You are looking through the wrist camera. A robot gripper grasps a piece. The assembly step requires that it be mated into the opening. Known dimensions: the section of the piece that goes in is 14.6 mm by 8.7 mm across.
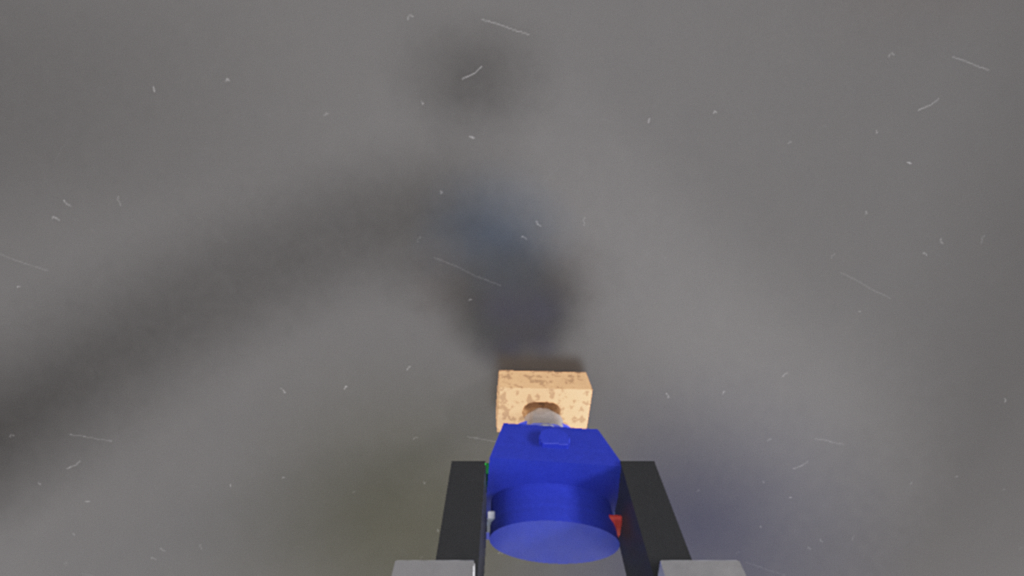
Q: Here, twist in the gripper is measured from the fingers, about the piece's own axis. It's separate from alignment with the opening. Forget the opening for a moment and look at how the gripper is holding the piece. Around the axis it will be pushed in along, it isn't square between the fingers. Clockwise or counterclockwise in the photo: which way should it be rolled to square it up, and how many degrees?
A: counterclockwise, 5 degrees
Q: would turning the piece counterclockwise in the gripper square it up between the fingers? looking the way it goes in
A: yes
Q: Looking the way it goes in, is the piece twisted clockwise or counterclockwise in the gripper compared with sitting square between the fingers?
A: It's twisted clockwise in the gripper.
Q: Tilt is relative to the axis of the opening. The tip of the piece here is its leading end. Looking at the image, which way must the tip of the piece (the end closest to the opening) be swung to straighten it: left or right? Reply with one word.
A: left
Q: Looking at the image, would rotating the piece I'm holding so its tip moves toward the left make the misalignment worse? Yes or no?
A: No
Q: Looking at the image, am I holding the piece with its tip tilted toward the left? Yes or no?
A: No
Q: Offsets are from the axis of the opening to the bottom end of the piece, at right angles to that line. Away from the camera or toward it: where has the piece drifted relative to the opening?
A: Toward it
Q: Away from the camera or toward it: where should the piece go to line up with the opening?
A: Away from it
